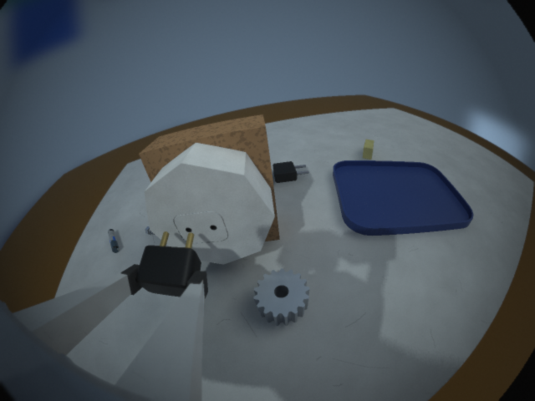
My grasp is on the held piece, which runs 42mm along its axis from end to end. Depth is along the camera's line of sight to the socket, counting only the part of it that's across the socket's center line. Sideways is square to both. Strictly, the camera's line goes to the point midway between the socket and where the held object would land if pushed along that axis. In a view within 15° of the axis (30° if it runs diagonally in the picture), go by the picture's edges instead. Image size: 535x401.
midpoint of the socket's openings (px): (200, 228)
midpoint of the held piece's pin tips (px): (178, 233)
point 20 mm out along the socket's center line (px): (195, 250)
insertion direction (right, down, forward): [-0.02, -0.58, 0.82]
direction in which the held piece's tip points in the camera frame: [-0.02, -0.70, 0.71]
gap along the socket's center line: 6 mm
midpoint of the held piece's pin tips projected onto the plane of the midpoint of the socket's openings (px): (180, 227)

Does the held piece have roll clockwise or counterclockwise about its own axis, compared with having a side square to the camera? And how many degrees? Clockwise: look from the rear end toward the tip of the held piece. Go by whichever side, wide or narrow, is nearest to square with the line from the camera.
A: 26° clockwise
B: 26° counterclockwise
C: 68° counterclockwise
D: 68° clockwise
B

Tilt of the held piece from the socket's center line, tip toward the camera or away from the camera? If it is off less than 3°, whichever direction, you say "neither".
toward

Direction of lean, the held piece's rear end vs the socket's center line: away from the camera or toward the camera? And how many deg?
9° away

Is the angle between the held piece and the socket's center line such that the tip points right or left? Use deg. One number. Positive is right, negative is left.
-4

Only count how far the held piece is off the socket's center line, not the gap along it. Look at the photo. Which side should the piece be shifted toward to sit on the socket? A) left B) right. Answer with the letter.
B

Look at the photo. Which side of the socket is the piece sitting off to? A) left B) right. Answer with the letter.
A

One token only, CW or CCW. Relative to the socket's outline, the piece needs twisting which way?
CCW

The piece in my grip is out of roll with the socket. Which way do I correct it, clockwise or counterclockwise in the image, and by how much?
Counterclockwise, by 9°.
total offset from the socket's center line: 15 mm
